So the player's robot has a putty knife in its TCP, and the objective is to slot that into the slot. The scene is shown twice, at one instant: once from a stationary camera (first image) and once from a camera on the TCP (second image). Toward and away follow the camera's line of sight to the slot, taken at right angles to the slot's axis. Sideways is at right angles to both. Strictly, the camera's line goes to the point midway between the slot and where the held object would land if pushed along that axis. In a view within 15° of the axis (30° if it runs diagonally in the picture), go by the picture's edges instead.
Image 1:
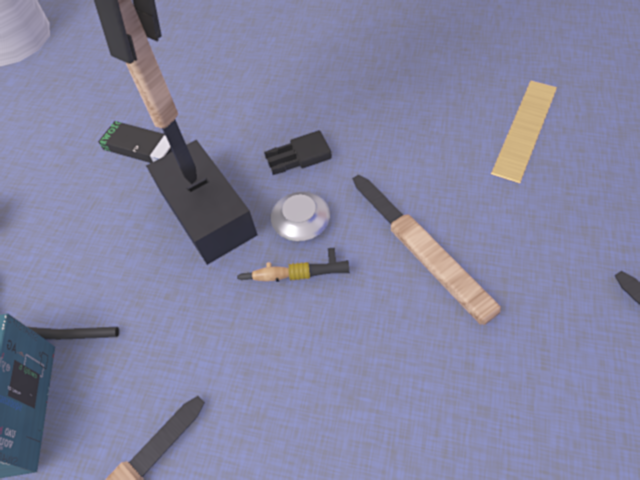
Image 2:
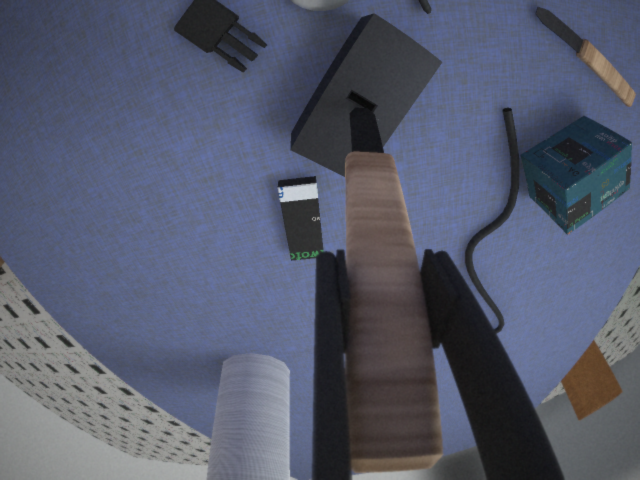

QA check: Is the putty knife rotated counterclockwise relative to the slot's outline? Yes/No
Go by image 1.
Yes
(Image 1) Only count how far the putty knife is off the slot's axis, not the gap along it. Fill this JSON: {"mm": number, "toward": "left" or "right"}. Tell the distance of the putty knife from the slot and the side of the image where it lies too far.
{"mm": 1, "toward": "left"}
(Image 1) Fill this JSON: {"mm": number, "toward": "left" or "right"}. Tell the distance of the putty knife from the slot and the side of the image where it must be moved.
{"mm": 1, "toward": "right"}
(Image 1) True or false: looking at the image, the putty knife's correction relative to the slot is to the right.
True
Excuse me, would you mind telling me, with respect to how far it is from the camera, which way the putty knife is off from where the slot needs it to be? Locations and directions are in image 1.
Too far from the camera
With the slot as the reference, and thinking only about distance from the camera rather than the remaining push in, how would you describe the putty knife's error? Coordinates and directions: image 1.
Further from the camera than the target
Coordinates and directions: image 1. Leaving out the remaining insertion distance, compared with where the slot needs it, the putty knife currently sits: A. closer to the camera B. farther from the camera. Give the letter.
B
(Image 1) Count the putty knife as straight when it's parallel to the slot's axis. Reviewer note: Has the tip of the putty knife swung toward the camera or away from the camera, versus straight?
The tip has swung 11° toward the camera.
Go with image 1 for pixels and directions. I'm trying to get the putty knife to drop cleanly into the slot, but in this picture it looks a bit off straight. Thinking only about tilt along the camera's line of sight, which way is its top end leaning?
Away from the camera
